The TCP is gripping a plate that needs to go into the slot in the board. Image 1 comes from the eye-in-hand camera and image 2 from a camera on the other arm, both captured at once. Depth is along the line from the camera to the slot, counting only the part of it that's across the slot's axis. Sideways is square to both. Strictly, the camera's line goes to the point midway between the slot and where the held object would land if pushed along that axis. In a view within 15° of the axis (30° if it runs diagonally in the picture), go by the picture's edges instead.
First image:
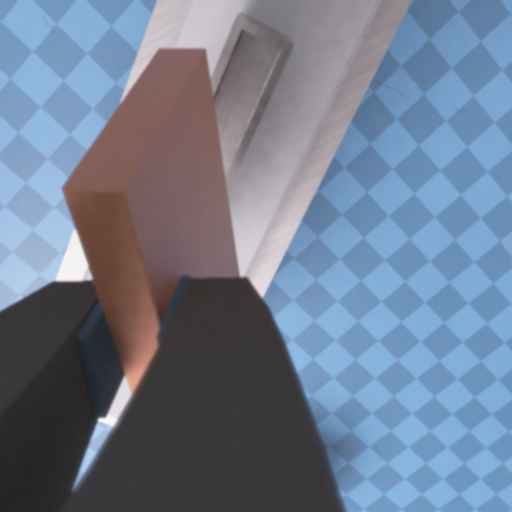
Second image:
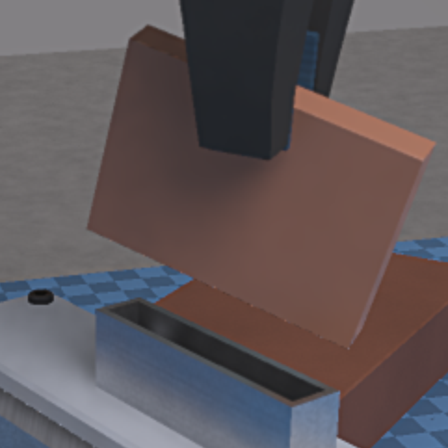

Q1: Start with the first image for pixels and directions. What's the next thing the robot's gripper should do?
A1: Tilt the plate's tail end 20 deg to the near side, pivoting on its leading end. Roll it 28 deg clockwise, as seen from its tail end. Shift the plate 2.4 mm left. Then push it straight in.

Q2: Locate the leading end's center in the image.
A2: [209, 198]

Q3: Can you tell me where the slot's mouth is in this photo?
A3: [203, 174]

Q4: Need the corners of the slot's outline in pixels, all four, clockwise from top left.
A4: [241, 28], [281, 50], [171, 298], [135, 283]

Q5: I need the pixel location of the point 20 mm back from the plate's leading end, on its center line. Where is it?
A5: [178, 274]

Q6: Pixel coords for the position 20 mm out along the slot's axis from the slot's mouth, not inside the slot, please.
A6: [190, 205]

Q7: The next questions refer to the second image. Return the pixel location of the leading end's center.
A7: [221, 279]

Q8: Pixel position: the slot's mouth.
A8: [208, 347]

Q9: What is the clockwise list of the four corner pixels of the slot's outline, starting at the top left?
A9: [106, 309], [138, 301], [326, 390], [292, 401]

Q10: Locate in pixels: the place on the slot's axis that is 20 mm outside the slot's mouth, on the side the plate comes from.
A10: [211, 238]

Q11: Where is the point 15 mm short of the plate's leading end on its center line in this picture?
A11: [243, 207]

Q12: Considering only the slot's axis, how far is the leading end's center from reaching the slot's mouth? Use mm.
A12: 12.2 mm

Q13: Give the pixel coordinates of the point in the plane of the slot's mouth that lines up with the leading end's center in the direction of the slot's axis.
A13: [219, 344]

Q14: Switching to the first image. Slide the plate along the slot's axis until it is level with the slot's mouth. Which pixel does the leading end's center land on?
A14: [215, 180]

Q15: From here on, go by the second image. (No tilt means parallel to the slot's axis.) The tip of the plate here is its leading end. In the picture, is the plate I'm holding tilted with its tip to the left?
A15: Yes
